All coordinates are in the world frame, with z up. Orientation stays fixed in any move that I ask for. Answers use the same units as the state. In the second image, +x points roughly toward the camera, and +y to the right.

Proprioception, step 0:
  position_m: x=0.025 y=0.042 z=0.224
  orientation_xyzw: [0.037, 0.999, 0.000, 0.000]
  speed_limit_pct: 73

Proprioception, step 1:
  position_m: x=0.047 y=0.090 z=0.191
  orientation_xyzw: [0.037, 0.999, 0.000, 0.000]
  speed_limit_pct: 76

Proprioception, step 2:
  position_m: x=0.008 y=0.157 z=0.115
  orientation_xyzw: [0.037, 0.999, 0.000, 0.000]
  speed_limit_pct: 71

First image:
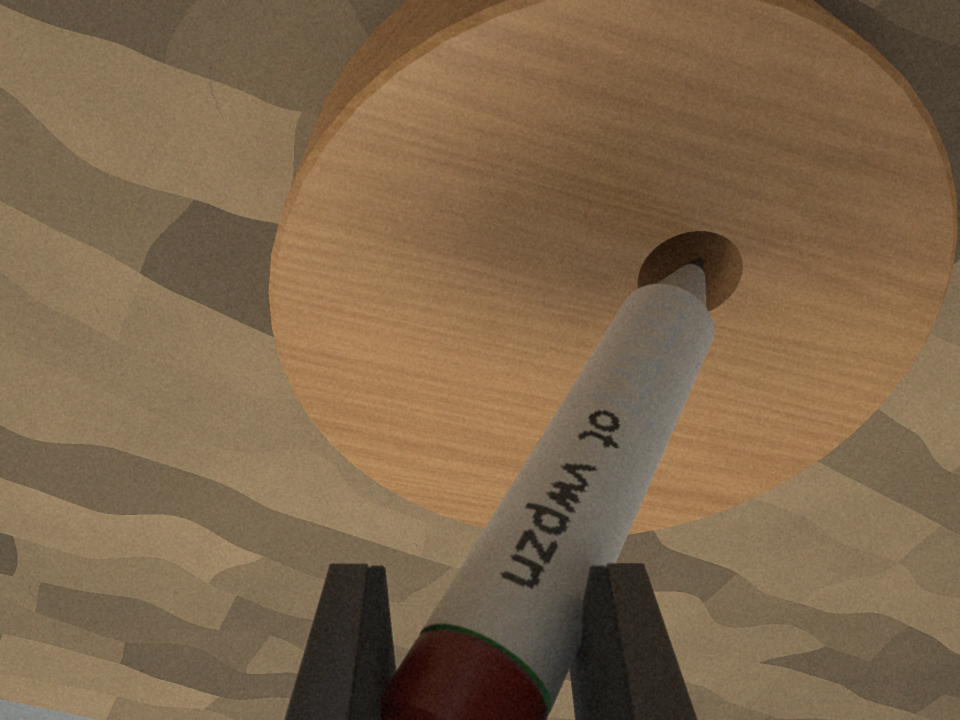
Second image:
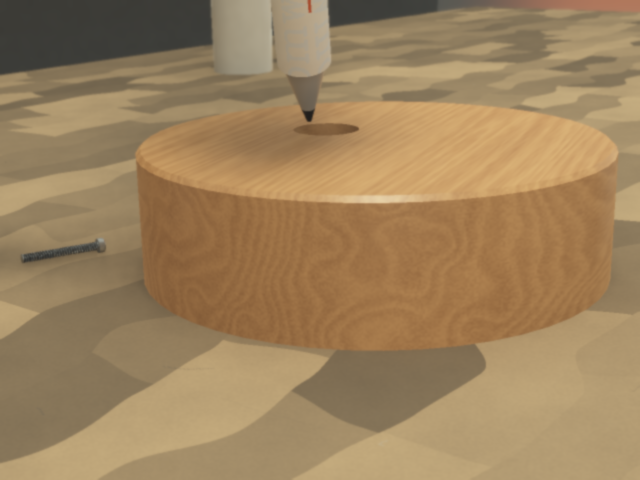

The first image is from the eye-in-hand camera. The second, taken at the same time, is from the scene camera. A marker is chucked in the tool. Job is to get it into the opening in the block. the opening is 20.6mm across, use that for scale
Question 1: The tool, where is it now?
x=0.008 y=0.157 z=0.115
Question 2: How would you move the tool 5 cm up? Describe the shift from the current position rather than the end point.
x=0.000 y=0.000 z=0.050
